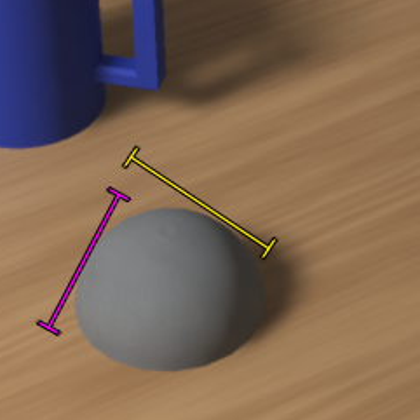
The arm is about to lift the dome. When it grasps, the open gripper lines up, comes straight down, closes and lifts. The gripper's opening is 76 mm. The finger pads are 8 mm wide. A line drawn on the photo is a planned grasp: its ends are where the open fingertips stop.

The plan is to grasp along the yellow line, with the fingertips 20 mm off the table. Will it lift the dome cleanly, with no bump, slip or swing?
No.
